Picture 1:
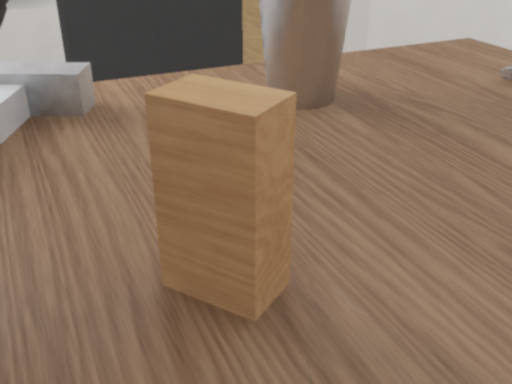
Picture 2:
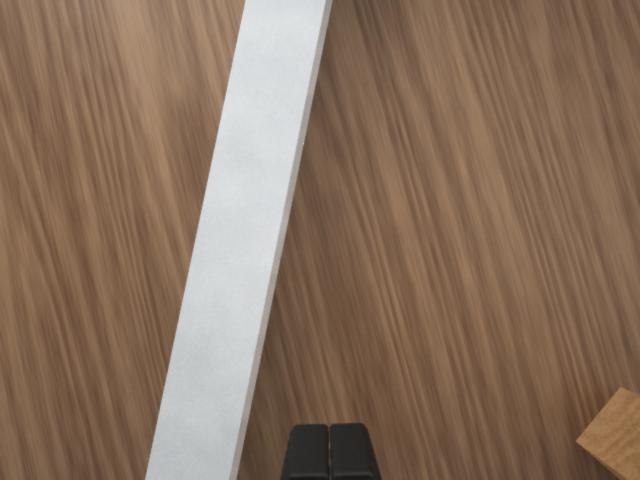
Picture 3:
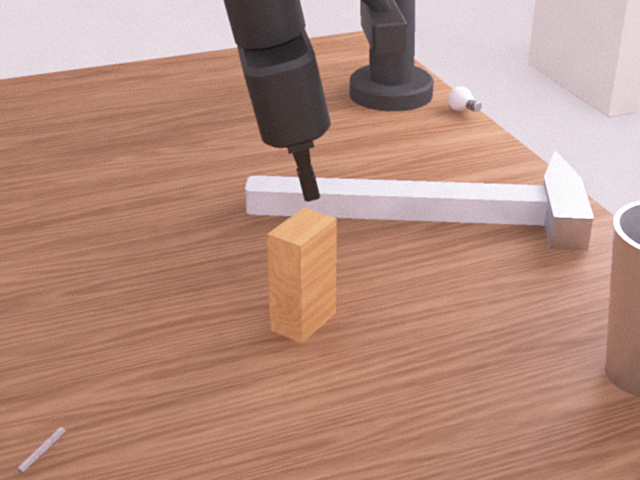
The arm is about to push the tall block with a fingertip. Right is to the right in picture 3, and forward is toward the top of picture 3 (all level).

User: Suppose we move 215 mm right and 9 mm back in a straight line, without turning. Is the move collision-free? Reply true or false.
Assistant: true
